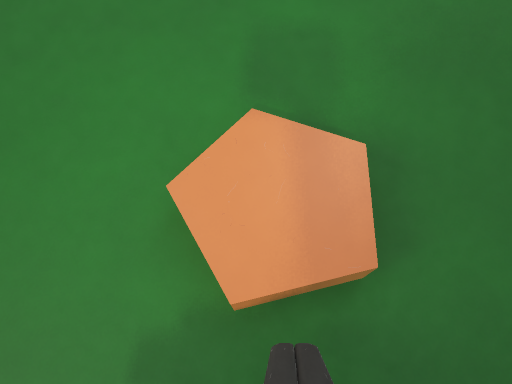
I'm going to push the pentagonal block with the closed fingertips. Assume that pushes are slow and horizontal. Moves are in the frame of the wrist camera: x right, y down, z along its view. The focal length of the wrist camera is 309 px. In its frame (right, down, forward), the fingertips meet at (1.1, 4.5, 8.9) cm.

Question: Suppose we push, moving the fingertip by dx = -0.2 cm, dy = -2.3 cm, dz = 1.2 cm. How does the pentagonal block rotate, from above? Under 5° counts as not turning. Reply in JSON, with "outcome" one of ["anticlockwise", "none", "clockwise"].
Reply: {"outcome": "none"}

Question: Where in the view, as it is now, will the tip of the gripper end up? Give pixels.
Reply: (284, 261)

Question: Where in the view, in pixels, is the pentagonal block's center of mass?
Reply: (276, 203)
